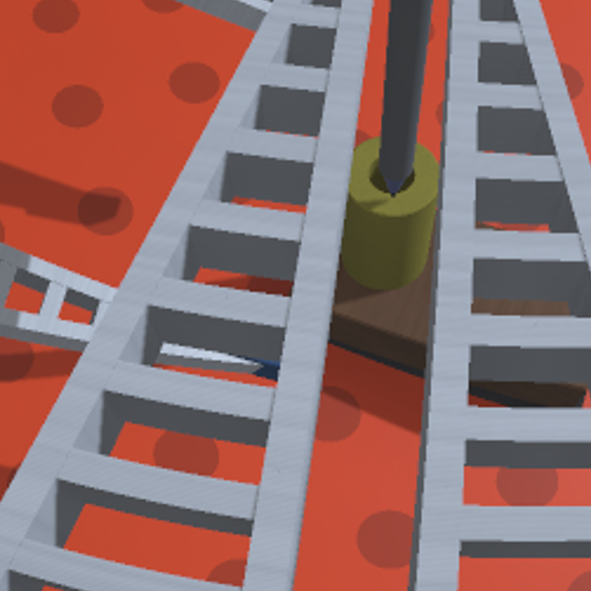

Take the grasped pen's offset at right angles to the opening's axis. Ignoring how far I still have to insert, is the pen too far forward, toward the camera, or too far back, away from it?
It's too far forward.

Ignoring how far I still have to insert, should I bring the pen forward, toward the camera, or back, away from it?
I should bring it back.

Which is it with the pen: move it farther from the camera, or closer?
Move it farther from the camera, 7.0 mm.
